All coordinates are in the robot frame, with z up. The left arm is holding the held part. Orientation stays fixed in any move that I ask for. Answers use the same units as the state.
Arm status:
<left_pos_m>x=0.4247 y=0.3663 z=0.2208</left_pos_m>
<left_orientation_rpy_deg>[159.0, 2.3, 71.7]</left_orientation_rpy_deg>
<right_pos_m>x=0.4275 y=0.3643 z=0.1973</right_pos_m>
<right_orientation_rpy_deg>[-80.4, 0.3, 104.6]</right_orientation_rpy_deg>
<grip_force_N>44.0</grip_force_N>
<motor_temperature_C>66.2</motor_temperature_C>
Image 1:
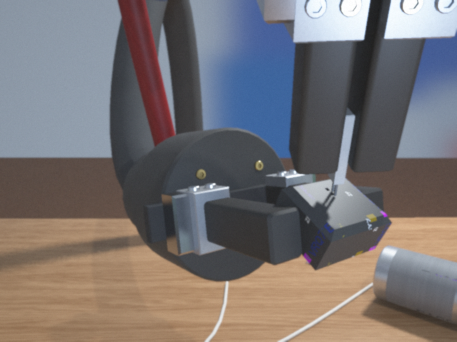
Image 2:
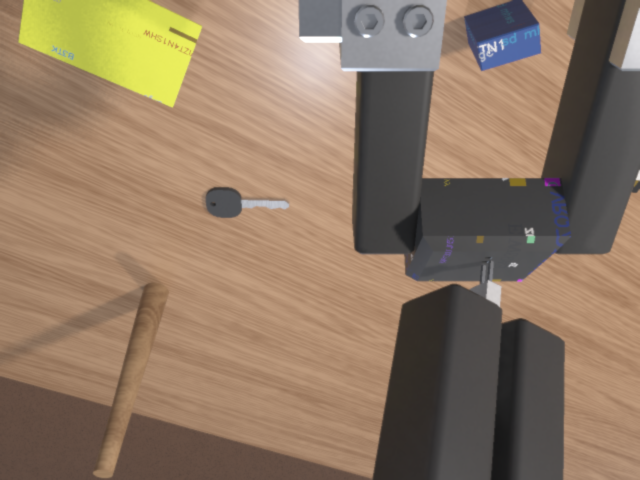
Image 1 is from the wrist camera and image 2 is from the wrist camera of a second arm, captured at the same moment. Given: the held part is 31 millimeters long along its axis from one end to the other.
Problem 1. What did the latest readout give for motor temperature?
66.2 C
